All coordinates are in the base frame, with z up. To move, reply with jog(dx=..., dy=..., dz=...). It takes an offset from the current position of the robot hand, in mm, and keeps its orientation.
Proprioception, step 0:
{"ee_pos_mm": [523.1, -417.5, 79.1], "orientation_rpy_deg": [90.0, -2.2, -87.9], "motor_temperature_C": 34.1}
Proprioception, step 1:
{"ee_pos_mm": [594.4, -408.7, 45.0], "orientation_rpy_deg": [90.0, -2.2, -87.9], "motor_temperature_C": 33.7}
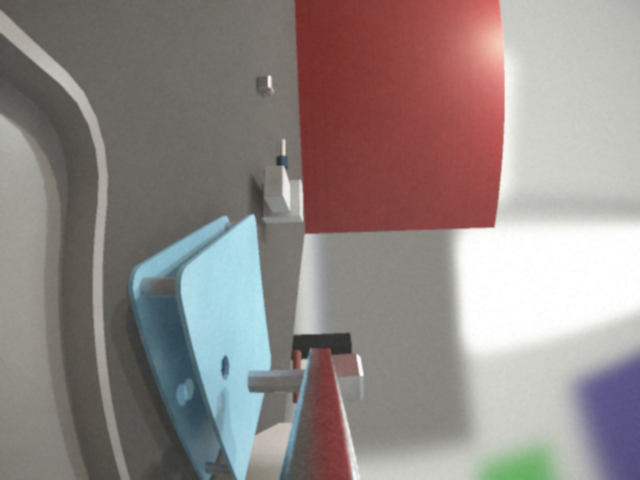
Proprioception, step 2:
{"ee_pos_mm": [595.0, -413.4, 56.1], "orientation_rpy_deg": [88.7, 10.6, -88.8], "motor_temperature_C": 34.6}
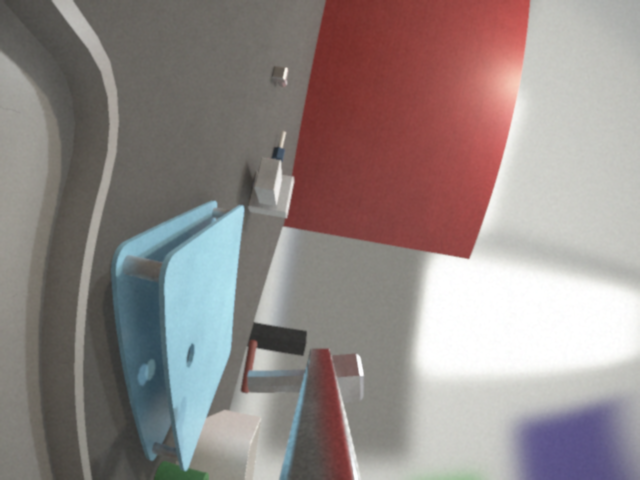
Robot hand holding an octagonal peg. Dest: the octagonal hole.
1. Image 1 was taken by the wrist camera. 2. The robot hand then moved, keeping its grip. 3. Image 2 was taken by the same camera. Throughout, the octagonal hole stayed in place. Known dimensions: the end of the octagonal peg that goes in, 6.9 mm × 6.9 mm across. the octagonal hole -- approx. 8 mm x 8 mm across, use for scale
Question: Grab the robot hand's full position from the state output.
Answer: [595.0, -413.4, 56.1]

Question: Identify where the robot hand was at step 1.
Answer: [594.4, -408.7, 45.0]

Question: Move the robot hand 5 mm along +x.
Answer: jog(dx=5.0, dy=0.0, dz=0.0)
